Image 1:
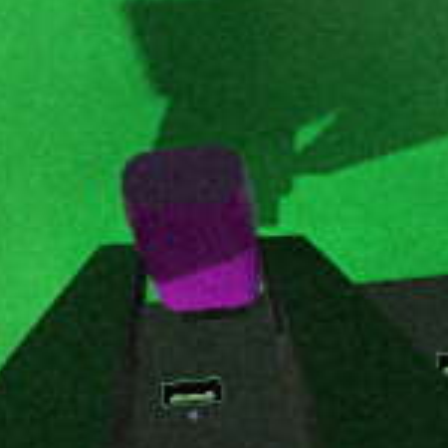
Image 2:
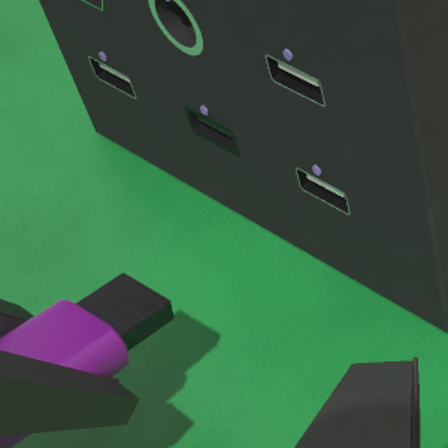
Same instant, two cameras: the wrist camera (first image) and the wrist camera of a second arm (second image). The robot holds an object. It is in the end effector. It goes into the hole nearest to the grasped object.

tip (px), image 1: (214, 307)
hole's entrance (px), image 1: (191, 392)
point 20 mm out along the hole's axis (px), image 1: (183, 352)
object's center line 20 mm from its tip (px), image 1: (204, 265)
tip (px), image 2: (149, 295)
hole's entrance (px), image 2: (322, 191)
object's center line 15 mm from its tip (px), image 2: (81, 340)
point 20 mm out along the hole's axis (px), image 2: (247, 253)
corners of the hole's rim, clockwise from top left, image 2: (296, 168), (344, 194), (349, 214), (301, 188)
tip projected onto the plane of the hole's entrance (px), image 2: (296, 176)
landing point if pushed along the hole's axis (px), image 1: (223, 389)
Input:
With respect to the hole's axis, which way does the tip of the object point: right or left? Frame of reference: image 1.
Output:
right
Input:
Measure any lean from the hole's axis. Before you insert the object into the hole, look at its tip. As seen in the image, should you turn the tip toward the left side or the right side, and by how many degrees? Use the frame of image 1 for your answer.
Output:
The left side, 3 degrees
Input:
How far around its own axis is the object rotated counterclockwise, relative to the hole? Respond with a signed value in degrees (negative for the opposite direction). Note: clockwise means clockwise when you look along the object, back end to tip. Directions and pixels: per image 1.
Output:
-2
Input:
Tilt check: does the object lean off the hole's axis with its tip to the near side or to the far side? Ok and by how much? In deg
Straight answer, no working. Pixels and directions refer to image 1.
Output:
far side, 9 deg
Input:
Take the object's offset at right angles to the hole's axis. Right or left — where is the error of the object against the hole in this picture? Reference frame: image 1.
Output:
Right
